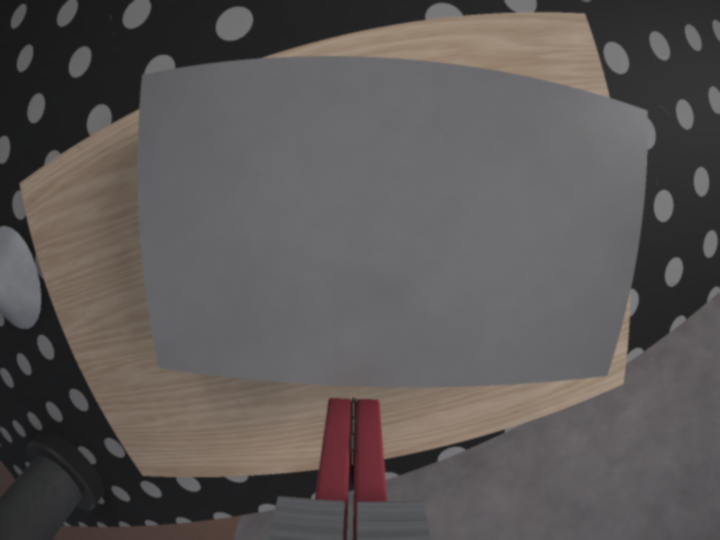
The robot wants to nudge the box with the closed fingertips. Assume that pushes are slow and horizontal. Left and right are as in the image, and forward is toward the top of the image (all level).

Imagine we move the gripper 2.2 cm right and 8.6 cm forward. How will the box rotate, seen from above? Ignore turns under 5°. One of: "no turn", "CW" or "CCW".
no turn

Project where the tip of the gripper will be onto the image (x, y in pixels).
[409, 228]

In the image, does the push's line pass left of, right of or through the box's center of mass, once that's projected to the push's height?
Through it

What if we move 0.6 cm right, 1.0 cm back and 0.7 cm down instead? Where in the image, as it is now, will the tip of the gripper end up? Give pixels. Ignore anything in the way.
[366, 421]

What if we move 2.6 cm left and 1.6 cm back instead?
[300, 438]
